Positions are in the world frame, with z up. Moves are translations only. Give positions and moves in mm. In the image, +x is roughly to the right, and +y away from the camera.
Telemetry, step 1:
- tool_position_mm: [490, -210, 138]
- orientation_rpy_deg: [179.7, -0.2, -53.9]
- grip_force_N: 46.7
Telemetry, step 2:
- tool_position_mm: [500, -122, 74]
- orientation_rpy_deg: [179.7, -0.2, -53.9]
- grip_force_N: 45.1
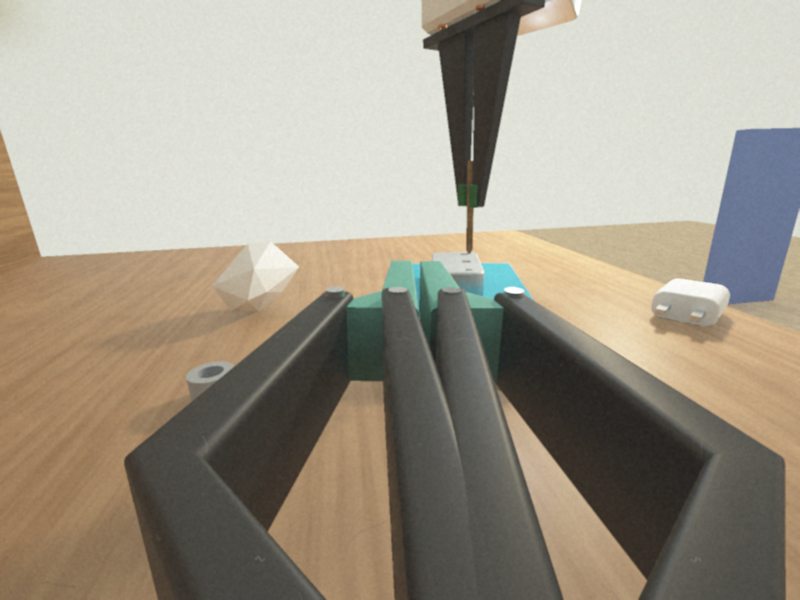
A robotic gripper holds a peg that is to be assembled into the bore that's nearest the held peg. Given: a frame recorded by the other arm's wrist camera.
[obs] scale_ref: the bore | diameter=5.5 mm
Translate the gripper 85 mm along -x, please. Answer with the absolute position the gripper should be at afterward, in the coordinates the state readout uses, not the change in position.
[415, -122, 74]
